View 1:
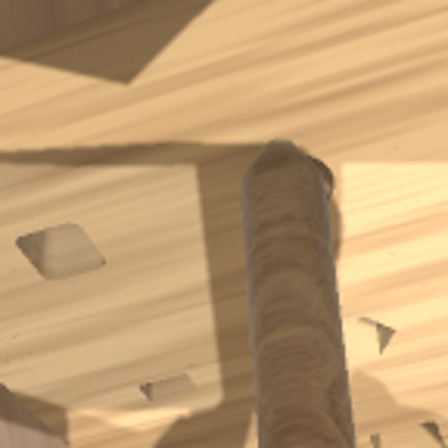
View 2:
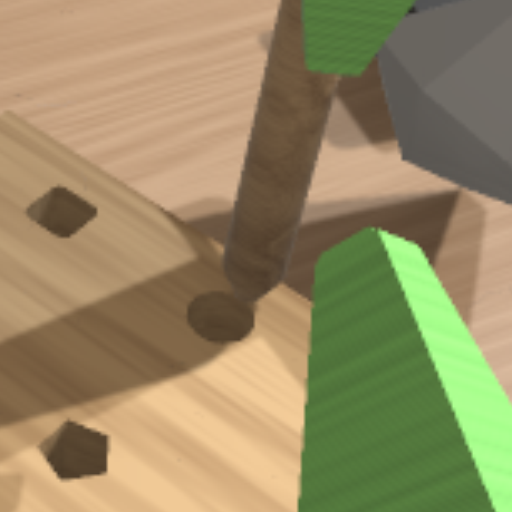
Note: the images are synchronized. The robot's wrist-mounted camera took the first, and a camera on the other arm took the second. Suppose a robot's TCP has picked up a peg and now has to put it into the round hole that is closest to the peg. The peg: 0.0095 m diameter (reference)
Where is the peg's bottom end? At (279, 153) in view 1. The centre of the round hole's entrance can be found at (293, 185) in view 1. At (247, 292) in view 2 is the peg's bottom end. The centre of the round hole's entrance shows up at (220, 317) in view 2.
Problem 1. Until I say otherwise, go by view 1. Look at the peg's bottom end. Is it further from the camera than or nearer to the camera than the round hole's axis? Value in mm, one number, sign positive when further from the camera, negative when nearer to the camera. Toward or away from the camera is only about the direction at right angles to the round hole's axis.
-6
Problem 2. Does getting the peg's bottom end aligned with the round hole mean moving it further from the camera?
Yes
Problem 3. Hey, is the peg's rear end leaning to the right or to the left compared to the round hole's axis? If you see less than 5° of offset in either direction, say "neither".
neither
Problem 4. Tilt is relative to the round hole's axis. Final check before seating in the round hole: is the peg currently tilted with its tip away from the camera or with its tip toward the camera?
It is tilted with its tip 2° away from the camera.
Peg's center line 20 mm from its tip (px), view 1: (292, 287)
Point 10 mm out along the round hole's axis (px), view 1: (299, 251)
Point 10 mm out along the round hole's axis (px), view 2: (229, 271)
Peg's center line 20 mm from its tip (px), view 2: (271, 194)
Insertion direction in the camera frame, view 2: [-0.05, 0.71, 0.70]
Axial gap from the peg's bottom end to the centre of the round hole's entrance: 1 mm
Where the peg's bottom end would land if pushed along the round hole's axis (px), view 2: (246, 295)
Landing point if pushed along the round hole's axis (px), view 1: (279, 148)
